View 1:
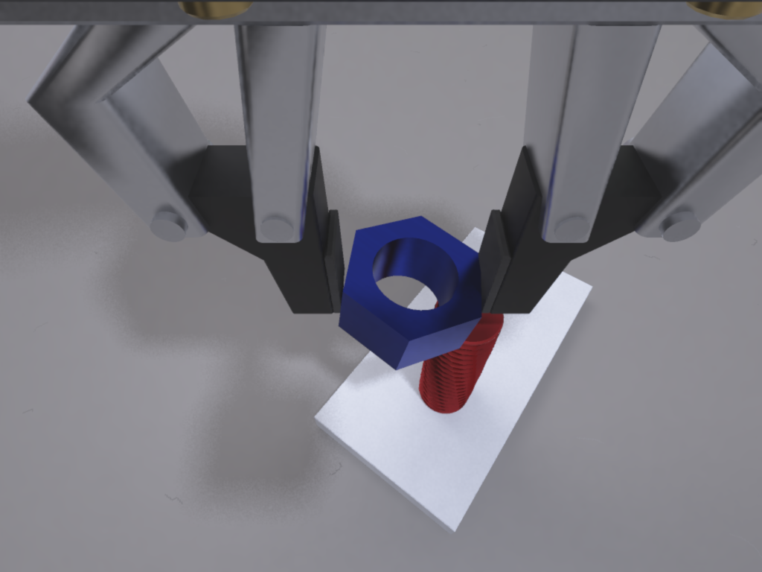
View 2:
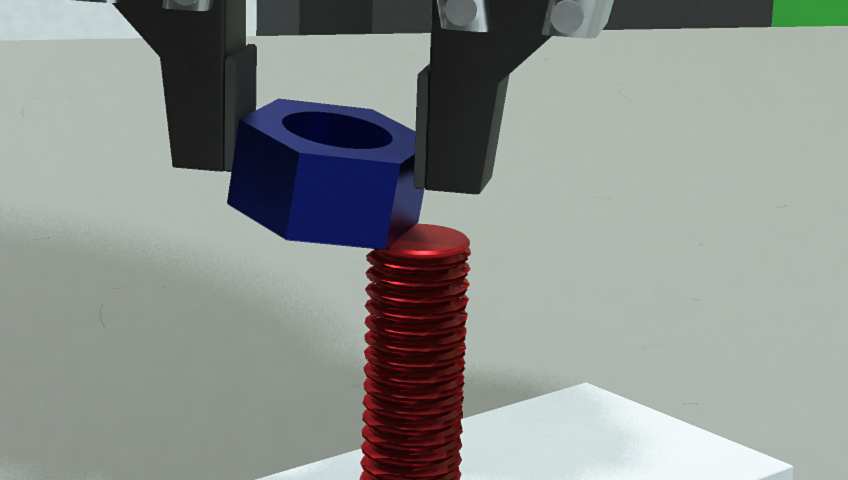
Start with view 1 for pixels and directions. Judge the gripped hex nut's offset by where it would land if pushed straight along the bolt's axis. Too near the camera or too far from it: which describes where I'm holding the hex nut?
Too near the camera.
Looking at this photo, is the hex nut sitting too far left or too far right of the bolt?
It's sitting too far left.
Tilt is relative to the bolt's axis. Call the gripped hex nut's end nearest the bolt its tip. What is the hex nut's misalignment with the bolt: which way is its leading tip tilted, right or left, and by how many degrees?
Left, 9 degrees
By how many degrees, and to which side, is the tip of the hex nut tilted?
9° to the left
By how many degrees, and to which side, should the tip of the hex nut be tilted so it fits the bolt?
9° to the right
